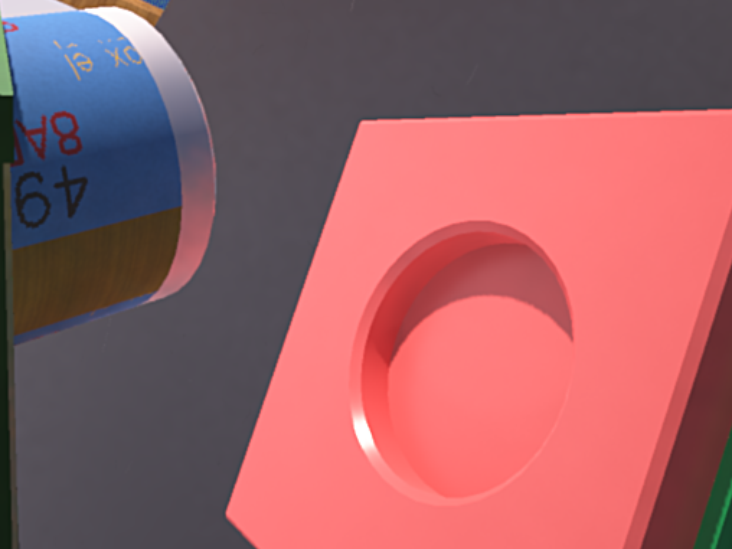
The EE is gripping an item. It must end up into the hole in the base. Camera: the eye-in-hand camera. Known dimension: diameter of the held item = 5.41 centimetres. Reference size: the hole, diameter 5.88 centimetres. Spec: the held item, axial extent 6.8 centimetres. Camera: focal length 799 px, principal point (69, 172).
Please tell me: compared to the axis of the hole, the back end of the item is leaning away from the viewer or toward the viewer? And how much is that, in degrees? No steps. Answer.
18° toward

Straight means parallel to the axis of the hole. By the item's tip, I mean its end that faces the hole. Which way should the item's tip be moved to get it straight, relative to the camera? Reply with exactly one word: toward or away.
toward

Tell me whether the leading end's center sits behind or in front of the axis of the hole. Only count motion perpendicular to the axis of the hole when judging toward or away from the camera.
In front

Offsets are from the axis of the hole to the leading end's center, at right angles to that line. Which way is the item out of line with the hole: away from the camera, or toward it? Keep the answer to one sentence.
It is out of line toward the camera.

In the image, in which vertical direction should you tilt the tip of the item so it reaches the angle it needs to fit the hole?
Down

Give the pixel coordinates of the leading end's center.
(127, 153)

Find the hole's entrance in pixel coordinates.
(444, 355)

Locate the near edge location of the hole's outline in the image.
(554, 403)

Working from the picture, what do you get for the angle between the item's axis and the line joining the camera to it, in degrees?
57

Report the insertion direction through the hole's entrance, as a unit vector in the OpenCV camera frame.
[0.91, 0.34, 0.25]

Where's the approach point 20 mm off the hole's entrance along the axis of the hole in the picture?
(370, 328)

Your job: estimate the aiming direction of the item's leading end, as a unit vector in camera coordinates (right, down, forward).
[0.86, -0.19, 0.47]

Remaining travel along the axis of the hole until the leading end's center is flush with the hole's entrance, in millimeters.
86 mm

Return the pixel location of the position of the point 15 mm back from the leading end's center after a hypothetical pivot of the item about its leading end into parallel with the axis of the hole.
(54, 125)

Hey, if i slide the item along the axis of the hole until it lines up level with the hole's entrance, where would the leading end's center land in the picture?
(487, 293)
